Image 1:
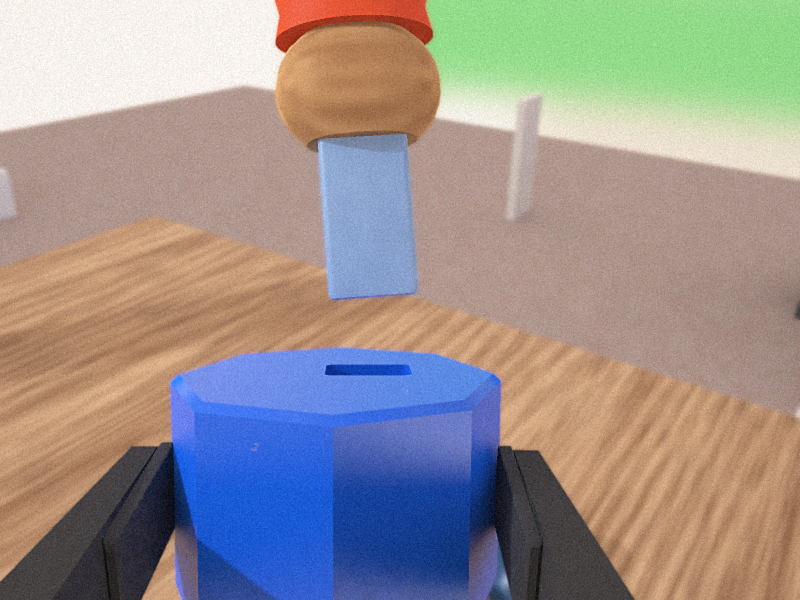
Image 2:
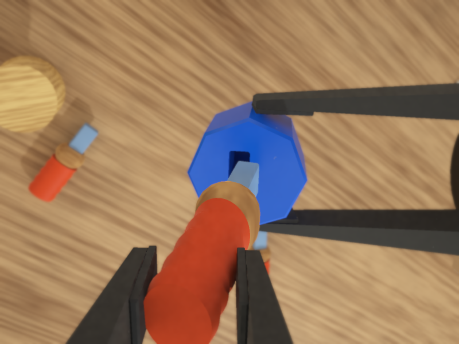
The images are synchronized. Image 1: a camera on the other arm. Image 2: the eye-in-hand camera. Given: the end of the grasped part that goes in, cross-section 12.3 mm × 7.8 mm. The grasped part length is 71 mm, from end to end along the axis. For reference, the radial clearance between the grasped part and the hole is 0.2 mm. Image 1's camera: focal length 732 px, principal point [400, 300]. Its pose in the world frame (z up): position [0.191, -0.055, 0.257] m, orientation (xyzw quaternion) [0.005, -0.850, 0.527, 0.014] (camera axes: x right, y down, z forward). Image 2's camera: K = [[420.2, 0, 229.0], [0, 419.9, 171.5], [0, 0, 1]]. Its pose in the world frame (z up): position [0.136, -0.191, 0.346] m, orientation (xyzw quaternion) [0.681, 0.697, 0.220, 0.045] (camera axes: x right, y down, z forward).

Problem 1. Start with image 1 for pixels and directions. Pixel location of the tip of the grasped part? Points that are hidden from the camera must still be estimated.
[373, 296]

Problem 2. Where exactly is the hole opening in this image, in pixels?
[368, 369]

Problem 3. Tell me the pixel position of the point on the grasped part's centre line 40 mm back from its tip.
[352, 15]

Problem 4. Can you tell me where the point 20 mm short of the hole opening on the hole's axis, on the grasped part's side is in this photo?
[368, 234]

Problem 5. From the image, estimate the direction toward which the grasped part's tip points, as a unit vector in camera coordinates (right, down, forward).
[0.07, 1.00, -0.03]

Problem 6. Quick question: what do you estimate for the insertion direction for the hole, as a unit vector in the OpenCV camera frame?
[-0.01, 0.99, 0.11]

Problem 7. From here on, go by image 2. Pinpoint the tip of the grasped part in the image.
[248, 176]

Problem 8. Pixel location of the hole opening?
[239, 166]

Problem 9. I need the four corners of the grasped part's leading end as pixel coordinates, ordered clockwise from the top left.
[238, 160], [259, 163], [257, 192], [237, 189]

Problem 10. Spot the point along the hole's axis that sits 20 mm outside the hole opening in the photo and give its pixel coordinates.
[233, 187]

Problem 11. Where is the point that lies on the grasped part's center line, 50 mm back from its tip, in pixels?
[206, 261]

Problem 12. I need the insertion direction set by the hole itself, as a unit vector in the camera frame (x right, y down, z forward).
[0.12, -0.37, 0.92]

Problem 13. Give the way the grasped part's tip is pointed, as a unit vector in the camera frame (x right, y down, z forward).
[0.25, -0.43, 0.87]

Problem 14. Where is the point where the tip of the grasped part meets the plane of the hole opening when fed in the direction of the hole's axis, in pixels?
[250, 165]

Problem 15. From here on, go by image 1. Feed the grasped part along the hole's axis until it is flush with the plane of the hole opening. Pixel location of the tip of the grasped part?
[373, 375]

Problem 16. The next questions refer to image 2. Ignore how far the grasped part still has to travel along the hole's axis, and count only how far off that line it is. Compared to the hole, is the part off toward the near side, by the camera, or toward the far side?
Toward the near side, 1.4 mm.

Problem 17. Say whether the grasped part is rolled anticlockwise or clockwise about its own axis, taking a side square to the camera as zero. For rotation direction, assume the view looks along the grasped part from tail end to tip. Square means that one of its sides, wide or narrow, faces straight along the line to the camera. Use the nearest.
Anticlockwise

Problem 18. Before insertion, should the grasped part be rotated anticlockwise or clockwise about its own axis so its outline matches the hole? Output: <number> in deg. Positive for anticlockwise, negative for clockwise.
0

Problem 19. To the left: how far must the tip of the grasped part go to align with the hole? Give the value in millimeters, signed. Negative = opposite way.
4.2

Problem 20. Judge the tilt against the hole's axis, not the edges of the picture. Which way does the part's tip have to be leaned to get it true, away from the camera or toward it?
Away

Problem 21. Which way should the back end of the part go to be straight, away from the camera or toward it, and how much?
Toward the camera, 6 degrees.

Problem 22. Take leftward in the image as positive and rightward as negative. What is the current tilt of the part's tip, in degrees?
-7°

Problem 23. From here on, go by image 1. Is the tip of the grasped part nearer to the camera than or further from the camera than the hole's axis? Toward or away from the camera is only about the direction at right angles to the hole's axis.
Nearer

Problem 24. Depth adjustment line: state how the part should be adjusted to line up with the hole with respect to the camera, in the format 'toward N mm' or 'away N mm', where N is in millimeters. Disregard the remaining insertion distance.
away 4.4 mm
